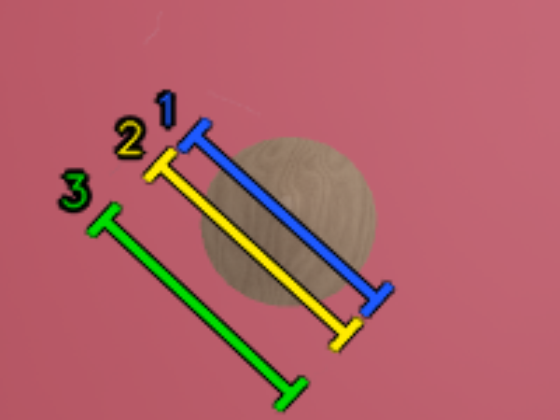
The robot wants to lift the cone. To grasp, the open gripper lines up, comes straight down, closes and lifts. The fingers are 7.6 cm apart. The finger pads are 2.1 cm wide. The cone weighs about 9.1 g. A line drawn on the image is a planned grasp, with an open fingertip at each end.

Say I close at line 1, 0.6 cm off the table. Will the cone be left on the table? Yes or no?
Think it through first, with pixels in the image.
Open fingertips: (194, 135) and (376, 299)
Way in: clear.
The fingers overlap it by 1.2 cm from their tips.
They meet a corner or a slope.
That's too steep for friction to hold.
Answer: Yes
